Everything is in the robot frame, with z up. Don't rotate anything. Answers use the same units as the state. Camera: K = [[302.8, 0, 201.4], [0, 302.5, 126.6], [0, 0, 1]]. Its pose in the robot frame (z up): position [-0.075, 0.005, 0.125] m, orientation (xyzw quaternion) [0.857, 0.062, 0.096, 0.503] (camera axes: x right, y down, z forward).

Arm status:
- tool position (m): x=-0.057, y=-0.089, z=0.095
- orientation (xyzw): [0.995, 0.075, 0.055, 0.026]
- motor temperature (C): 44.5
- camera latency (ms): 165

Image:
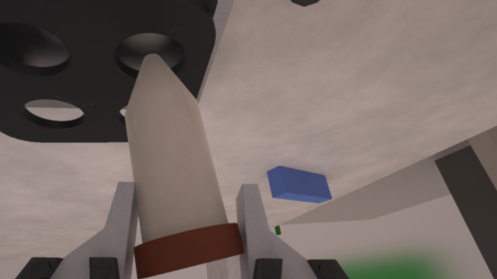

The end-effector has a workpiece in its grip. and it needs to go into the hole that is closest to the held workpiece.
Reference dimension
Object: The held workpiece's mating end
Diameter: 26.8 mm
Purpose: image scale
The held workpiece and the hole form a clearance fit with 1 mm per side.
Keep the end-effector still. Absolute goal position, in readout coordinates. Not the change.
x=-0.057, y=-0.089, z=0.095
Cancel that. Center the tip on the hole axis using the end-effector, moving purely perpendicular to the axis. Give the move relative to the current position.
x=0.000, y=-0.004, z=0.000
